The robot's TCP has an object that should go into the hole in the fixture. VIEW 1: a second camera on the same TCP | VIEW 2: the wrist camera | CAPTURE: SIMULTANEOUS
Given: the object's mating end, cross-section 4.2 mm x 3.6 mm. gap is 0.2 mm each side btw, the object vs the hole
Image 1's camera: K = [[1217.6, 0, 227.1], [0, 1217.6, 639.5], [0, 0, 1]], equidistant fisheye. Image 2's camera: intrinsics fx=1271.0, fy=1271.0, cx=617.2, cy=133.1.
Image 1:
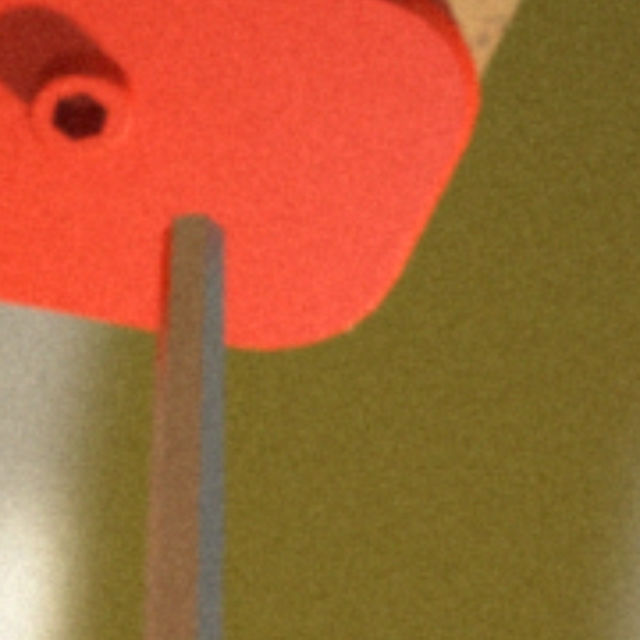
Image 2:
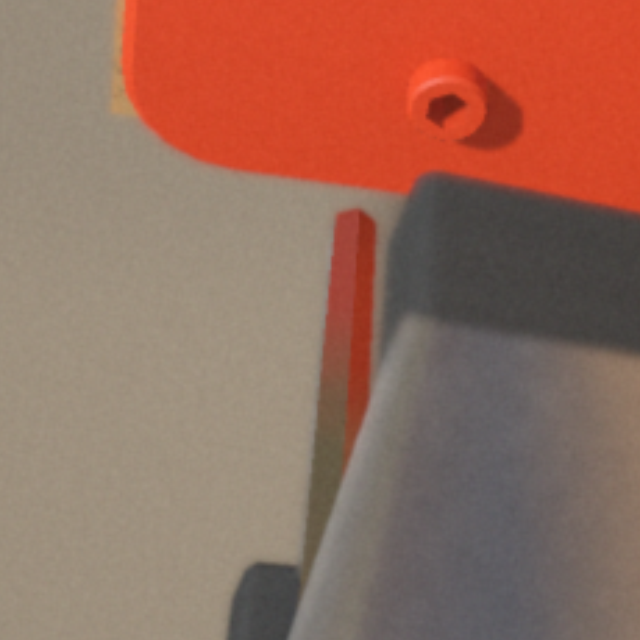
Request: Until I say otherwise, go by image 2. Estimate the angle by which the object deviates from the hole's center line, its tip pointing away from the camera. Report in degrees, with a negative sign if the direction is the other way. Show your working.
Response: Tip at (353, 225)
30 mm back along its center line: (336, 469)
If it were straight, that would be at (329, 522)
The difference has a component of 46.8 px nearer to the camera
At about 8.93 px/mm, that's 46.8 / 8.93 = 5.2 mm
Its rear end leans asin(5.2 / 30) = 10° that way, so its tip points further from the camera
Answer: 10
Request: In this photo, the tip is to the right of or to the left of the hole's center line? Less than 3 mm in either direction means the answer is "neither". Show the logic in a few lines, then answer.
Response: Tip at (353, 225), hole at (448, 111)
Gap along the axis ≈ 15.1 mm
Pushed straight in, it lands at (362, 118)
Its miss has a component of 85.5 px to the left
Scale that way ≈ 10.52 px/mm
Offset = 85.5 / 10.52 = 8.1 mm
Answer: Left
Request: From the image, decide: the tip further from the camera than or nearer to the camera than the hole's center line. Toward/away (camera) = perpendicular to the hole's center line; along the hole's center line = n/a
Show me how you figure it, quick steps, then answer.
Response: Image 2: tip at (353, 225), hole at (448, 111)
Image 1: tip at (193, 230), hole at (79, 117)
Let g be the gap along the axis, d the offset away from image 2's camera, and s the offset to the right in image 2
s ≈ -8.1 mm
In image 2 it looks 9.9 mm out along the axis: 0.61 g + 0.79 d + 0.04 s = 9.9
In image 1 it looks 6.6 mm out along the axis: 0.52 g - 0.86 d + 0.01 s = 6.6
Solving: g = 15.0 mm, d = 1.3 mm
Answer: Further
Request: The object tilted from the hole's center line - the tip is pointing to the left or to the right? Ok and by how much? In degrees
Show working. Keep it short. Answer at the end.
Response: Tip at (353, 225)
30 mm back along its center line: (336, 469)
If it were straight, that would be at (329, 522)
The difference has a component of 6.8 px to the right
At about 15.12 px/mm, that's 6.8 / 15.12 = 0.4 mm
Its rear end leans asin(0.4 / 30) = 1° that way, so its tip points to the left
Answer: Left, 1 degree
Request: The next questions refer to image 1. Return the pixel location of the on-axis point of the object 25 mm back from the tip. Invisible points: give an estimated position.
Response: (184, 571)
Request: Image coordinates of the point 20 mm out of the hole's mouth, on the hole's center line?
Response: (62, 281)
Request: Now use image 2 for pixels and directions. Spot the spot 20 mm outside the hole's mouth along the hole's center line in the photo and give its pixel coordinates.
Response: (448, 256)
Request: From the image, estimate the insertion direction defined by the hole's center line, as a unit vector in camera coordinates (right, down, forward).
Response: [-0.10, -0.63, 0.77]
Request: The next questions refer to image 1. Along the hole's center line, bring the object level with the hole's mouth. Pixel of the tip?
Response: (190, 113)
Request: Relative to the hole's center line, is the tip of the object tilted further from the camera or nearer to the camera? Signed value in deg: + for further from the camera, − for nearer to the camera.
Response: -10
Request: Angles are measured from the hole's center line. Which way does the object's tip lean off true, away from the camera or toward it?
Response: Toward
